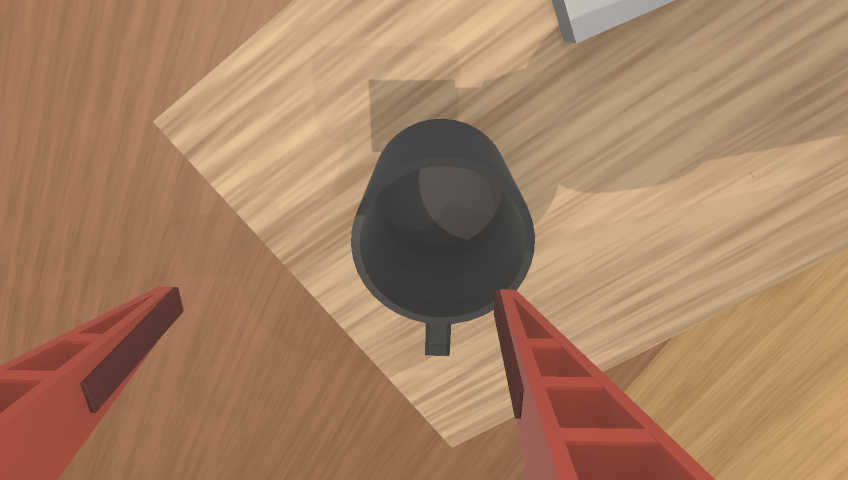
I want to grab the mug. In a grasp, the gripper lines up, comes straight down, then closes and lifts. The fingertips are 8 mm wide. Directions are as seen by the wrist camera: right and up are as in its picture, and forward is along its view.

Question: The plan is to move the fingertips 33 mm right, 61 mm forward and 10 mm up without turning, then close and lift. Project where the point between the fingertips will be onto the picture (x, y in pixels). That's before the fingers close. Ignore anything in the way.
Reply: (450, 255)

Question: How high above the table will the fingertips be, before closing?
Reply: 85 mm

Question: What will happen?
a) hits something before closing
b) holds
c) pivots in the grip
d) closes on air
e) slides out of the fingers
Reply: d

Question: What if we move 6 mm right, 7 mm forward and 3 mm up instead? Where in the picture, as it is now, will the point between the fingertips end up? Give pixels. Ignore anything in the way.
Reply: (364, 286)

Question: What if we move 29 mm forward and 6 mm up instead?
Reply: (352, 271)

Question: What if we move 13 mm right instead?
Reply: (384, 300)

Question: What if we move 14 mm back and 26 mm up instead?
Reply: (326, 198)

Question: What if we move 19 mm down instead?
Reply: (337, 372)

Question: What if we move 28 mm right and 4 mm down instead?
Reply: (443, 314)

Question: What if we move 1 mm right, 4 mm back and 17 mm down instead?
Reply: (338, 367)

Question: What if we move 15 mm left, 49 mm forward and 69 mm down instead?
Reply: (321, 471)
